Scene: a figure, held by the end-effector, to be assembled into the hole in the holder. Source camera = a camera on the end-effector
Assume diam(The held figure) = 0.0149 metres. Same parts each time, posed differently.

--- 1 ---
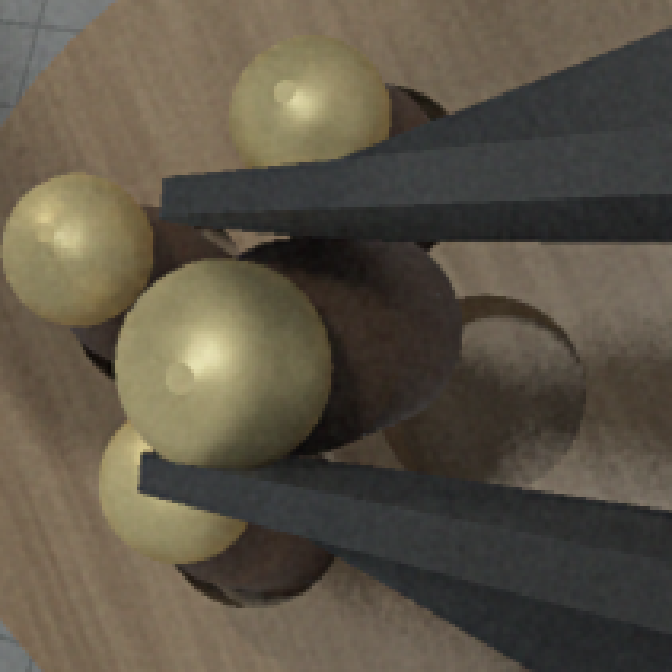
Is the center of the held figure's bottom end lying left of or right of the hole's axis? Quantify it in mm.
left, 2.1 mm
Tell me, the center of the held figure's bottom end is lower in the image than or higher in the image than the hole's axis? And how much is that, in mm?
higher, 0.2 mm
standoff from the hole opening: 29.5 mm

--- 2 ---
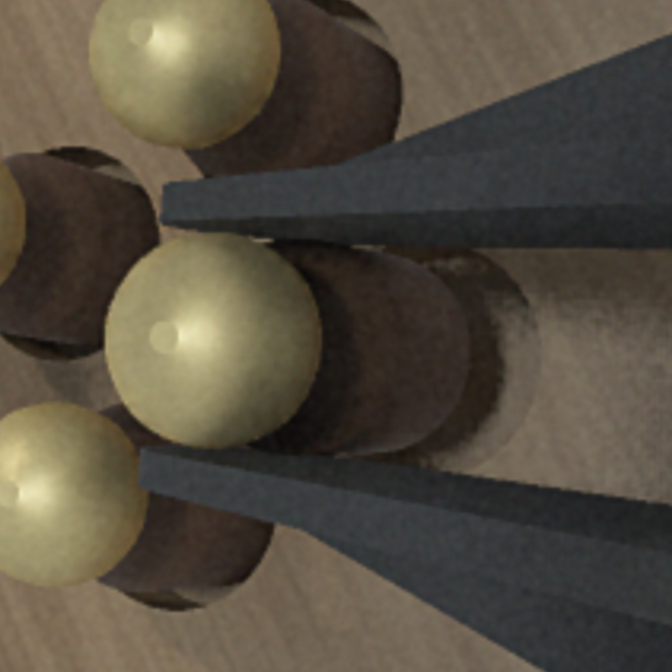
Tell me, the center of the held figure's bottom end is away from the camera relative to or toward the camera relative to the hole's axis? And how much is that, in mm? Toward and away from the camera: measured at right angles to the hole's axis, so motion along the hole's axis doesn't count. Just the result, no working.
away, 2.5 mm
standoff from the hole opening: 3.0 mm

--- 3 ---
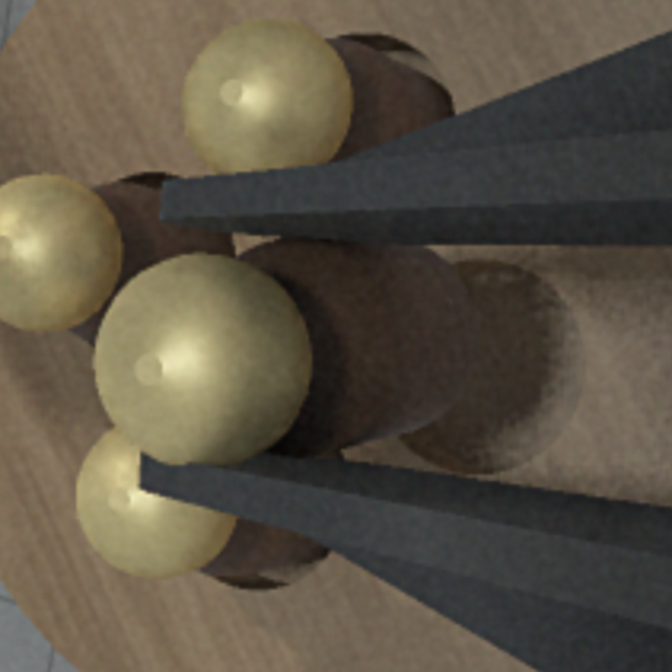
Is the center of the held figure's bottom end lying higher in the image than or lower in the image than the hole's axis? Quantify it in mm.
higher, 1.8 mm
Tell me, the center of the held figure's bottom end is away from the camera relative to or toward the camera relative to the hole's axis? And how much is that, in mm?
away, 0.3 mm
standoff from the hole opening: 22.4 mm
